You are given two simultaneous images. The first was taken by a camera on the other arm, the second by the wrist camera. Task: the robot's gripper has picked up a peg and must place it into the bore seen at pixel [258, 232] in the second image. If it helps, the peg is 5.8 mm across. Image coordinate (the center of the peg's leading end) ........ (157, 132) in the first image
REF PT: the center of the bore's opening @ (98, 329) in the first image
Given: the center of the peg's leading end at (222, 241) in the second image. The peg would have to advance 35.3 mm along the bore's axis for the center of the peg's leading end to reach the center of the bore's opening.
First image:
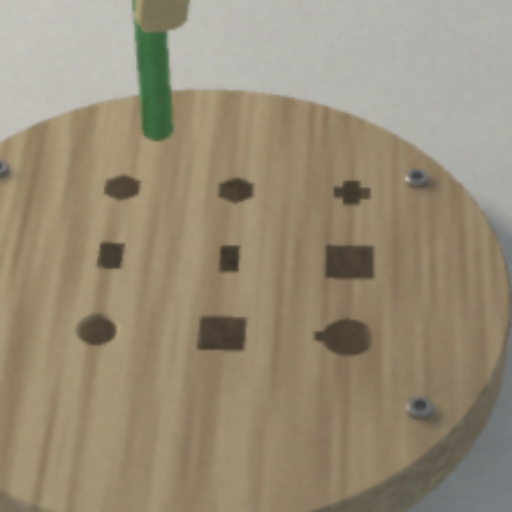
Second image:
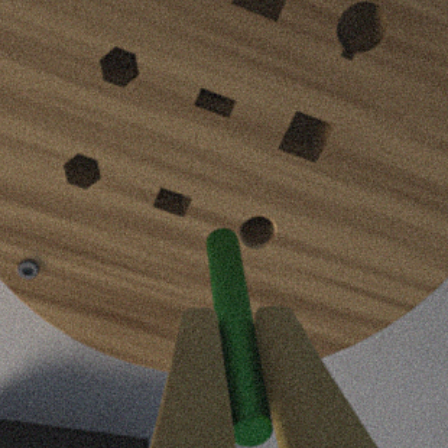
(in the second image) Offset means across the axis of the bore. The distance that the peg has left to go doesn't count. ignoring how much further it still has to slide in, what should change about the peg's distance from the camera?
make it farther
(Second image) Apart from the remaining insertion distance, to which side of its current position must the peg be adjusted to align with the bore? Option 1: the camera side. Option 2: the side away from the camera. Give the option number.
2
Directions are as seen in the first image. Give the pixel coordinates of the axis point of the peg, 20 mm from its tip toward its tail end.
(151, 44)
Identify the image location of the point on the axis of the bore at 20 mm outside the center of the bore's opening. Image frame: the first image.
(89, 253)
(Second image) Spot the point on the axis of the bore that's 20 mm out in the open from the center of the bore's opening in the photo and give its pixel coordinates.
(268, 278)
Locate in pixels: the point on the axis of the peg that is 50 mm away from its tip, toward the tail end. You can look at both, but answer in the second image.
(250, 425)
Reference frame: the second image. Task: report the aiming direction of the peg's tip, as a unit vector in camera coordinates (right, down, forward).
[-0.01, -0.58, 0.82]
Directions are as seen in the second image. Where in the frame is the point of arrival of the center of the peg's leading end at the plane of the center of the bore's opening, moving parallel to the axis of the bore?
(210, 161)
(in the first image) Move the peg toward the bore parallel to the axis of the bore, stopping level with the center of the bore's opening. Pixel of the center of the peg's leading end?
(167, 270)
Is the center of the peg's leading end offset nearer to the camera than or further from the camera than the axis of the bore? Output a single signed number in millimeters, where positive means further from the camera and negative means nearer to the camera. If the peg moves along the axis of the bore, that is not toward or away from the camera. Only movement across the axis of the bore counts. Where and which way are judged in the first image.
+14.5
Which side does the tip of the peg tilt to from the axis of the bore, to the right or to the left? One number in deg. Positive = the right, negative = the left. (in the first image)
0
